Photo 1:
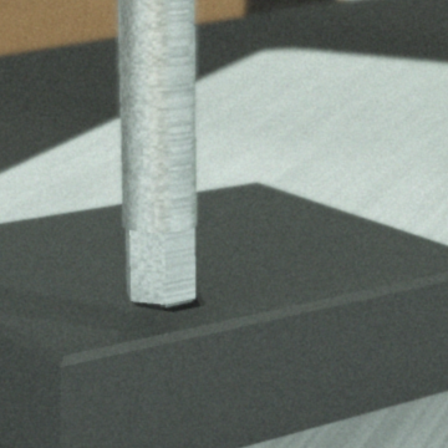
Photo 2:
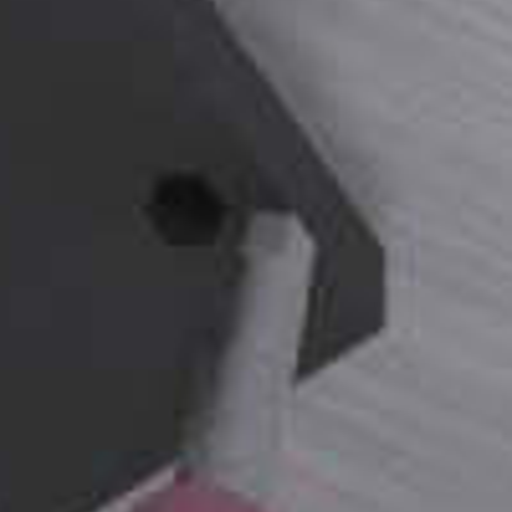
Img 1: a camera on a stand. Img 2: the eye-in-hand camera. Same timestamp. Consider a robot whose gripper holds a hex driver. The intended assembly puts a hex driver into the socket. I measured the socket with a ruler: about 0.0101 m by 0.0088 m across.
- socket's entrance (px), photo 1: (167, 298)
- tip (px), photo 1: (160, 299)
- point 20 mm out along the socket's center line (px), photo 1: (172, 158)
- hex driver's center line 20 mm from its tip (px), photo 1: (158, 148)
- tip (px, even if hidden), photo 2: (276, 243)
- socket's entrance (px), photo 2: (184, 213)
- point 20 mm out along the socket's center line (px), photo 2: (164, 303)
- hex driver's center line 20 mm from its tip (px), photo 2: (253, 346)
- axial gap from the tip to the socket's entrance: 3.7 mm
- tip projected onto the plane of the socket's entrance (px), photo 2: (278, 227)
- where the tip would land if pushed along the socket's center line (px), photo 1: (160, 326)
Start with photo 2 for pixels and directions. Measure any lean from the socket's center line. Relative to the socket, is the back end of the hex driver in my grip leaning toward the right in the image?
No
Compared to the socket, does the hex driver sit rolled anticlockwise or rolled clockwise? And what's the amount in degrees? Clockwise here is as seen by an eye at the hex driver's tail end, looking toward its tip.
anticlockwise, 1°
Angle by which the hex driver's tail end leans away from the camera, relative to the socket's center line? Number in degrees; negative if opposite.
3
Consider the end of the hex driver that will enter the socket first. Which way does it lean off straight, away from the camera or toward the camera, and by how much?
Toward the camera, 3°
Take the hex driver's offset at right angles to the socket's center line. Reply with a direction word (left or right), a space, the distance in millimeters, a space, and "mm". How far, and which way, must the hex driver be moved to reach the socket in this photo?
left 11.7 mm
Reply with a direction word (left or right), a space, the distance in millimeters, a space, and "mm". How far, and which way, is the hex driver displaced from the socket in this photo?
right 11.7 mm
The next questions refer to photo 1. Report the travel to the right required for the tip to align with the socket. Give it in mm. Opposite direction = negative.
0.9
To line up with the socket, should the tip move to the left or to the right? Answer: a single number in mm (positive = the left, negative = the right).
-0.9
